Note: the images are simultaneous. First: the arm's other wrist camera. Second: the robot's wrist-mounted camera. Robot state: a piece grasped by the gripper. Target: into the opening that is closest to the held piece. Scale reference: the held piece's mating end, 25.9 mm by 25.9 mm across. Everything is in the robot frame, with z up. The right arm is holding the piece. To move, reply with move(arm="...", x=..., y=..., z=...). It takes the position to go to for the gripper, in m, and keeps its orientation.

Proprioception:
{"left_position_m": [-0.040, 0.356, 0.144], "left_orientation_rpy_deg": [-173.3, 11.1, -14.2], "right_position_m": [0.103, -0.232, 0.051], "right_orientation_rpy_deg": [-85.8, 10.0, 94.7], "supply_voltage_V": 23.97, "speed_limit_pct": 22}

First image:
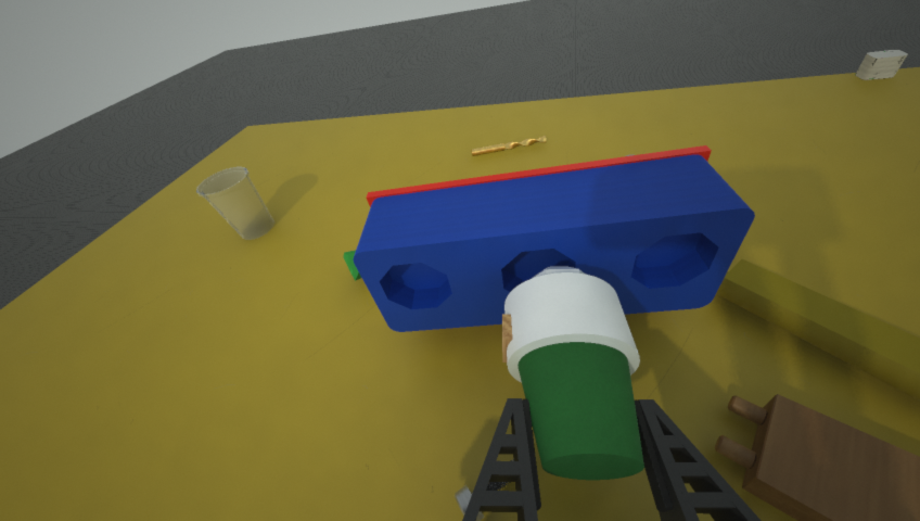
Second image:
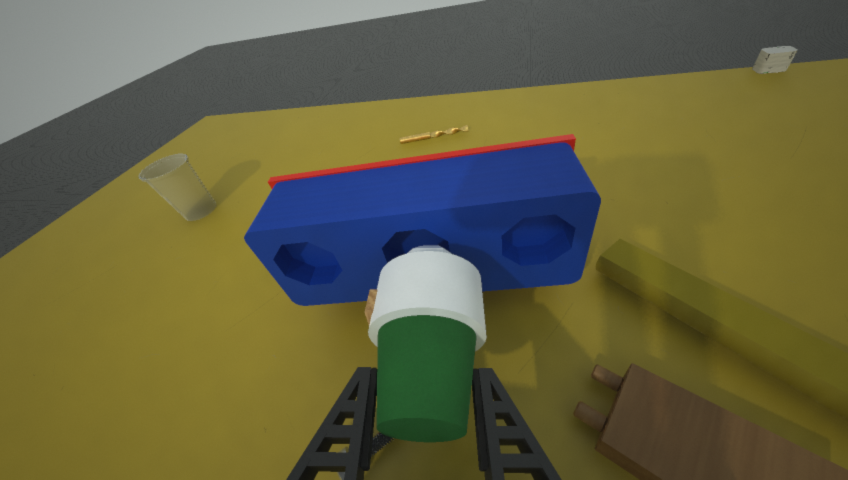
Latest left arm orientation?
[-173.3, 11.1, -14.2]
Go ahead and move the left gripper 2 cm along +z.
move(arm="left", x=-0.040, y=0.356, z=0.164)
